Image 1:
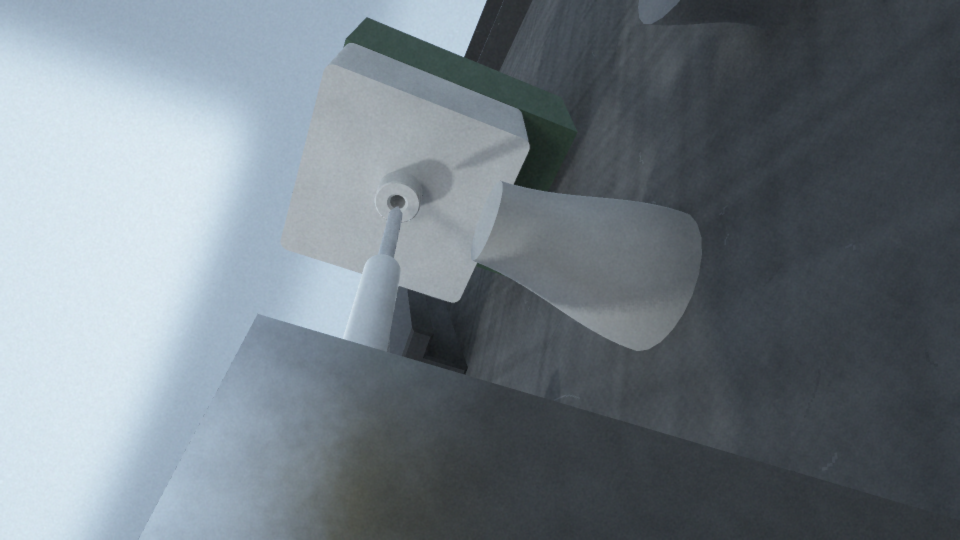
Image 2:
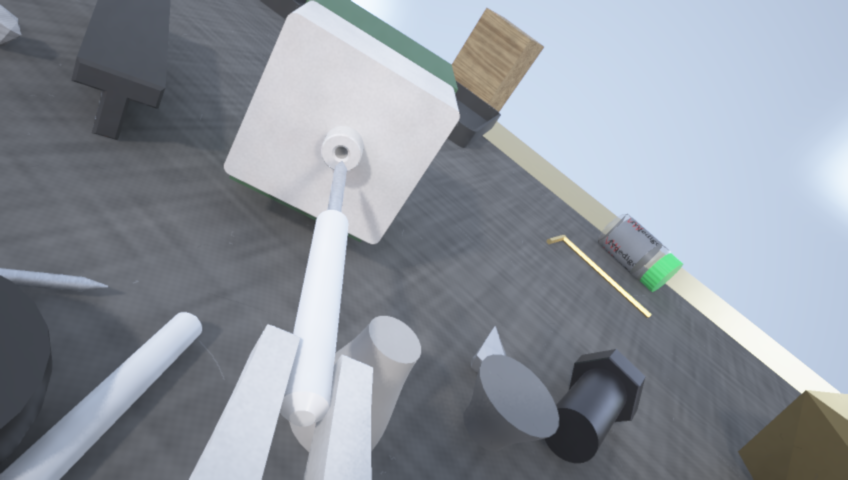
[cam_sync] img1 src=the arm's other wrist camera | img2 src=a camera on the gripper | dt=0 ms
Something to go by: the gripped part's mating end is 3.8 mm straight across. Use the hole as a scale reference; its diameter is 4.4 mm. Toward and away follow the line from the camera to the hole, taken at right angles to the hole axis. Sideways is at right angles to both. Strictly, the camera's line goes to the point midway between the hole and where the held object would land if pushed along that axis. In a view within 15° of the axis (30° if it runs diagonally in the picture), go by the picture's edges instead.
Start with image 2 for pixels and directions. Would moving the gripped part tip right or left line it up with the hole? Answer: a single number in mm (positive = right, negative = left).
-1.0
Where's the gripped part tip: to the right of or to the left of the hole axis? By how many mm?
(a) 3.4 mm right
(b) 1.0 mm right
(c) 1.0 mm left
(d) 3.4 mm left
b
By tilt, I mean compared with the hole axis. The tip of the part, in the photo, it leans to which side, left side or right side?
left
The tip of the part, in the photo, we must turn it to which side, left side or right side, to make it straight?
right
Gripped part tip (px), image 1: (397, 207)
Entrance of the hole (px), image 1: (397, 203)
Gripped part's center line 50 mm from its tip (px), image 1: (375, 299)
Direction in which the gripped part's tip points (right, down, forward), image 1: [-0.03, -0.47, 0.88]
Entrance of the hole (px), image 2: (341, 153)
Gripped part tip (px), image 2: (341, 161)
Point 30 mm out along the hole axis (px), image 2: (326, 195)
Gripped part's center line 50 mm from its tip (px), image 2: (328, 252)
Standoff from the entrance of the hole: 4.6 mm
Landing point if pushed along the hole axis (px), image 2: (343, 155)
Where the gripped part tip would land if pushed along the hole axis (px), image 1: (399, 200)
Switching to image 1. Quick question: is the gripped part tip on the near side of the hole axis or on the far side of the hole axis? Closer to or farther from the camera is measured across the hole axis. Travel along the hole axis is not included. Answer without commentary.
Near side
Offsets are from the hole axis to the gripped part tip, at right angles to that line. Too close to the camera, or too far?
Too close.
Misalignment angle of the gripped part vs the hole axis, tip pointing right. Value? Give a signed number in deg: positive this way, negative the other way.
0
